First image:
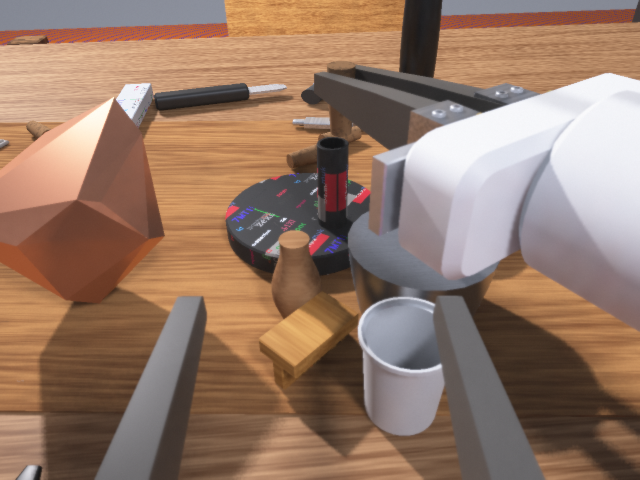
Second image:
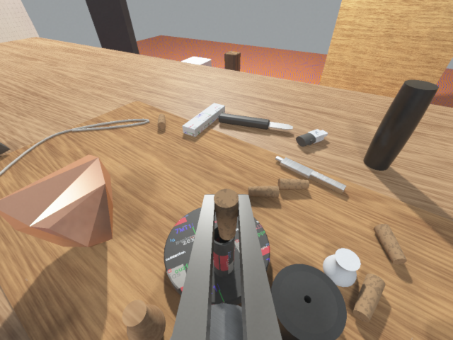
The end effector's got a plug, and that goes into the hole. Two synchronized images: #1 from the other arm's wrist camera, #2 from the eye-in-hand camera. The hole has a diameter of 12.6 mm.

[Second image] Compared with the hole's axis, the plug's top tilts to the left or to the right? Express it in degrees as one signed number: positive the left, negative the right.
1
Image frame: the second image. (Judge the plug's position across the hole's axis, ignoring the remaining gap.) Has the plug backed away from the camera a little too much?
No
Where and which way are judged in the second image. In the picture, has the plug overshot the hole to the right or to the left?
It has overshot to the right.
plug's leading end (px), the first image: x=341, y=132
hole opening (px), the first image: x=332, y=143
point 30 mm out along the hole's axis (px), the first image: x=332, y=81
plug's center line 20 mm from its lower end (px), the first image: x=341, y=91
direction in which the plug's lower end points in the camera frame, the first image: [0.02, 0.81, 0.59]
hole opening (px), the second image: x=222, y=234
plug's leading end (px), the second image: x=227, y=232
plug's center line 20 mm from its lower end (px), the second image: x=226, y=212
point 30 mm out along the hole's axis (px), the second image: x=221, y=203
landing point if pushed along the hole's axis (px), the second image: x=227, y=237
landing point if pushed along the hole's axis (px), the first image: x=340, y=143
